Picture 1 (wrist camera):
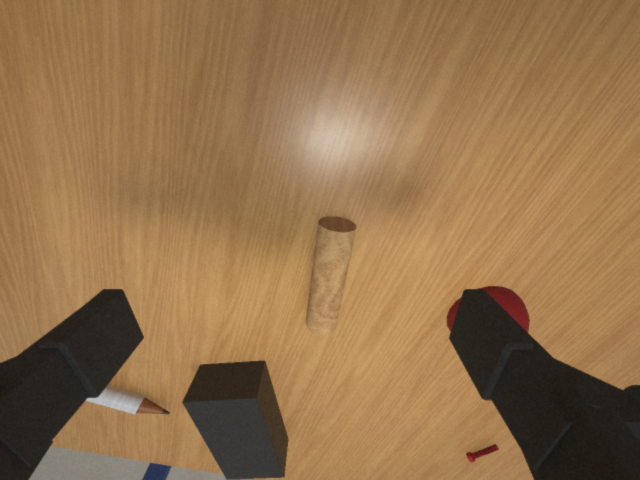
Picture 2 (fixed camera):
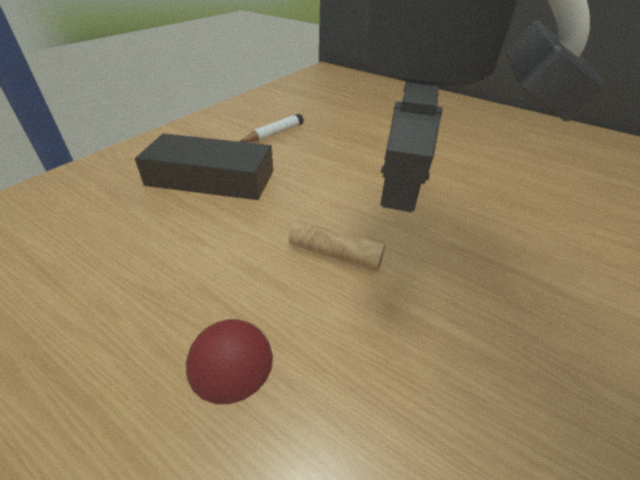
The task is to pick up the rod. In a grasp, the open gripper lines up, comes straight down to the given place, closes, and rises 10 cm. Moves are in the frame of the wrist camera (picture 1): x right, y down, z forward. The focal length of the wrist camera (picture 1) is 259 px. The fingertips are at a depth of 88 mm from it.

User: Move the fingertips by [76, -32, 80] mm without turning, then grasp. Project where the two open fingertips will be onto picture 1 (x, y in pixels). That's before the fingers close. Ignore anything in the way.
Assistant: [339, 229] and [507, 229]

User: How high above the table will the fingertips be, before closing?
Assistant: 11 mm

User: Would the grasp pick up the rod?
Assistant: No.

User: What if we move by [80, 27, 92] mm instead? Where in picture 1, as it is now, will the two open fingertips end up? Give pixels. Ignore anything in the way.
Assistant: [343, 315] and [500, 315]

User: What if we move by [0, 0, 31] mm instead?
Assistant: [182, 295] and [418, 295]

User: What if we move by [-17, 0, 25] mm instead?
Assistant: [137, 298] and [385, 298]

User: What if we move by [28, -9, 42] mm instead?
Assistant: [250, 272] and [467, 272]

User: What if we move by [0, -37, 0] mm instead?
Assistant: [135, 207] and [454, 206]

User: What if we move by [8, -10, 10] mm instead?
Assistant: [175, 281] and [461, 281]

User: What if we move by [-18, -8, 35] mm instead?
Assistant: [149, 275] and [377, 275]

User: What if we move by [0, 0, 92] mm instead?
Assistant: [229, 276] and [385, 276]
